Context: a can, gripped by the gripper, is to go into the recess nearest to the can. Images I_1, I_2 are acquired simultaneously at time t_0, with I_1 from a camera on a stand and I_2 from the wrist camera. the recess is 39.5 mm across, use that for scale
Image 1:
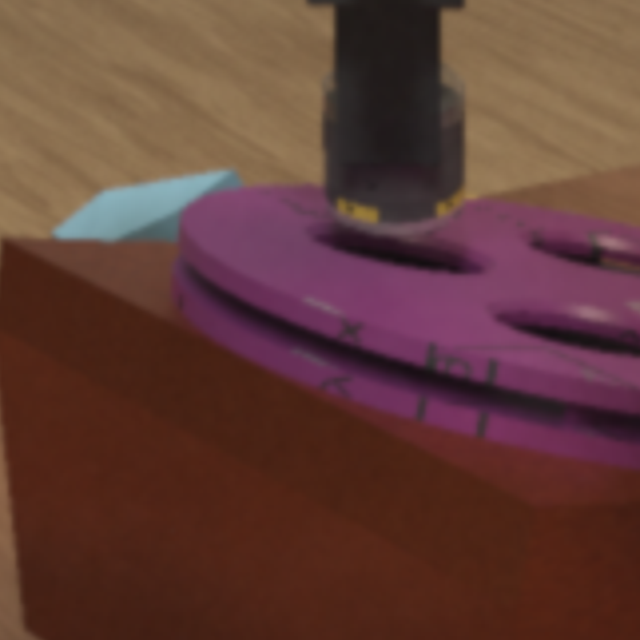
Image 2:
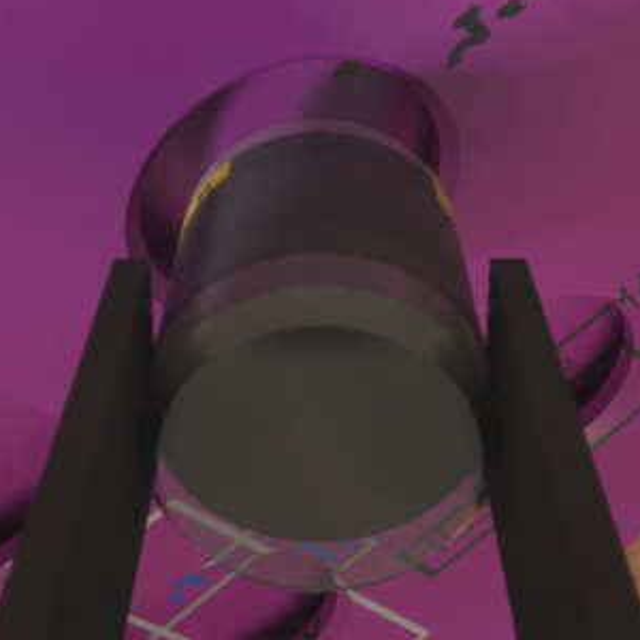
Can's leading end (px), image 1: (394, 209)
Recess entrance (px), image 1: (401, 247)
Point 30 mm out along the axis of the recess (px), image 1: (424, 114)
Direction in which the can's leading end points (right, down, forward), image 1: [-0.04, 0.79, 0.61]
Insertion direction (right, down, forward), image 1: [-0.20, 0.92, 0.33]
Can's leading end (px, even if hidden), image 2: (320, 231)
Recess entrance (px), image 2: (301, 202)
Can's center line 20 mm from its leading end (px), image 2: (320, 361)
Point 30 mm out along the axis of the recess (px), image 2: (386, 420)
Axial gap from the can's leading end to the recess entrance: 8.0 mm
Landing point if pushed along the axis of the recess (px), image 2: (301, 184)
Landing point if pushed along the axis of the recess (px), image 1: (388, 245)

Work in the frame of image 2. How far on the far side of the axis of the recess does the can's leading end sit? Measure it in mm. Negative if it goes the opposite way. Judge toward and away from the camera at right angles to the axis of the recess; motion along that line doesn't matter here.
-2.8

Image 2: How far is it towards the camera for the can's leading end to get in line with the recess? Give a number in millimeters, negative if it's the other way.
-2.8

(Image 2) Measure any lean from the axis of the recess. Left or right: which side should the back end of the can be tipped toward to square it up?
Right

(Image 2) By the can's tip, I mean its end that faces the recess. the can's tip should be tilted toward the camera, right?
yes

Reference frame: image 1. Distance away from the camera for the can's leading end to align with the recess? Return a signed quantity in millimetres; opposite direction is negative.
0.2

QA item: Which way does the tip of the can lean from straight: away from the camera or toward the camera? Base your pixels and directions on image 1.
The tip leans 17.5° away from the camera.

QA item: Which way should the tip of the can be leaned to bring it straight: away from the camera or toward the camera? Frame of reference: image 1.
The tip should be leaned 17.5° toward the camera.

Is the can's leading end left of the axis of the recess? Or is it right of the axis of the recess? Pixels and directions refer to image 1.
Left

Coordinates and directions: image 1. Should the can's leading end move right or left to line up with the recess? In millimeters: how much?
2.8 mm right
